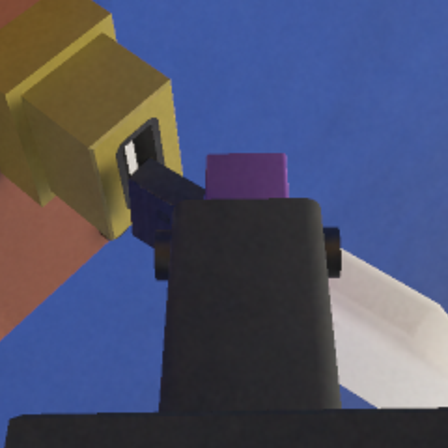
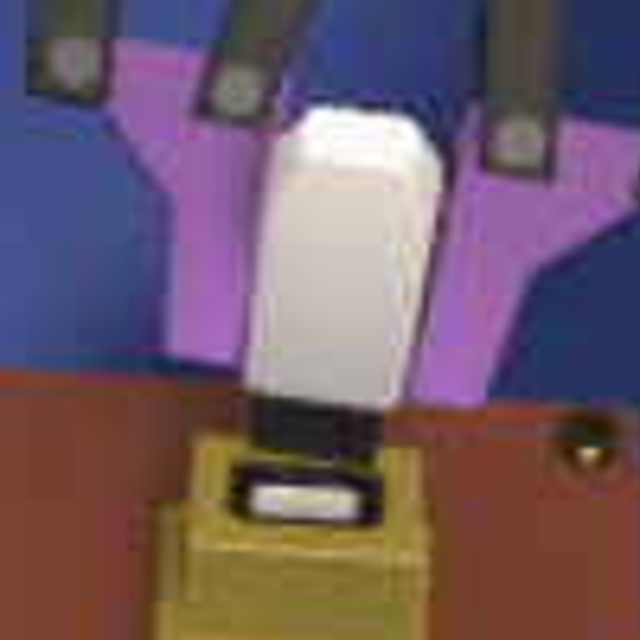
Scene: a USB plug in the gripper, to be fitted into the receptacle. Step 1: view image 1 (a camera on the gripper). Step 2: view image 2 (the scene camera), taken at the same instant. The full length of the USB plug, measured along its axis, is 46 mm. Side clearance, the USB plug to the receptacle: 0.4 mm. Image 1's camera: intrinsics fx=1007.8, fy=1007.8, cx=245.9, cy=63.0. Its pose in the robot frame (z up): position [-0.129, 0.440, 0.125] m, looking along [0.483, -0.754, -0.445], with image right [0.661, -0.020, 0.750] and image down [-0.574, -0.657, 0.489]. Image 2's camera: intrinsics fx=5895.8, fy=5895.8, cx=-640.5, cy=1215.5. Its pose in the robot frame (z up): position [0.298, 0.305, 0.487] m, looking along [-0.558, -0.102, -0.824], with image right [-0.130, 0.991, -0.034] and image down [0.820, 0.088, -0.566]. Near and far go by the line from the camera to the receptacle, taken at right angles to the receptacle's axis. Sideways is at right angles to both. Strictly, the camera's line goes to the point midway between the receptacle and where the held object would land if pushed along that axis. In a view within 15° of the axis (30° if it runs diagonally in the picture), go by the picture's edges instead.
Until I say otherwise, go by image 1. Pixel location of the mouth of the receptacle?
(142,164)

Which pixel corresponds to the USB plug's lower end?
(139,196)

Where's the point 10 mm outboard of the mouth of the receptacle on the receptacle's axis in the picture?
(197,206)

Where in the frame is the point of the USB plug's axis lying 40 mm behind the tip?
(416,362)

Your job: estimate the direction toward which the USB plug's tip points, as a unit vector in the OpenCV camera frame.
[-0.82, -0.42, 0.38]

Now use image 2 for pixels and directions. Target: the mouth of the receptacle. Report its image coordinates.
(306,495)

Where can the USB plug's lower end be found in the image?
(313,441)

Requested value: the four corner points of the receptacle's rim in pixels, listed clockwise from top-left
(239,470), (374,479), (373,521), (237,512)

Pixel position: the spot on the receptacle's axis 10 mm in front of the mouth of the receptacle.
(316,424)

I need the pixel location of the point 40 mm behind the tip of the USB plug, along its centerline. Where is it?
(354,179)

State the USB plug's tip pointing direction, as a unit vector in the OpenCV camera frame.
[0.05, 0.47, 0.88]

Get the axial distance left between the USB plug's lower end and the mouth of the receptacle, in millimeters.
3.5 mm

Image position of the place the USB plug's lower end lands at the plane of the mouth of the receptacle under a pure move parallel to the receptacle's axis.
(310,465)

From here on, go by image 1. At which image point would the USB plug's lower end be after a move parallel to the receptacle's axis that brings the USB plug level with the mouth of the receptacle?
(120,181)

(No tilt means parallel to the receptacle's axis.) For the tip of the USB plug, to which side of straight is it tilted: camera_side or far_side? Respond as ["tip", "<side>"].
["tip", "camera_side"]

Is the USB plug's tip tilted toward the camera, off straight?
Yes.

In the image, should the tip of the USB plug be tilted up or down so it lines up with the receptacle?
up

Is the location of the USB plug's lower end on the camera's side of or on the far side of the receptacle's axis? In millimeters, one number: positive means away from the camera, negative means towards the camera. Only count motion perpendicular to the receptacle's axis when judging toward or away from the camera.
-1.7

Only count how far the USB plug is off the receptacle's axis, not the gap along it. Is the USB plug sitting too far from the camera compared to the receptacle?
No

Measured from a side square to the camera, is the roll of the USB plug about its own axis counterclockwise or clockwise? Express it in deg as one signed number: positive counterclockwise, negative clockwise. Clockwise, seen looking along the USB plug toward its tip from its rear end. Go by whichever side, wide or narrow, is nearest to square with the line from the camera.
-30

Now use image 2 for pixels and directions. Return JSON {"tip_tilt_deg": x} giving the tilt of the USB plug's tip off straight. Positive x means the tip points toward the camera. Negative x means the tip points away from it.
{"tip_tilt_deg": -7}
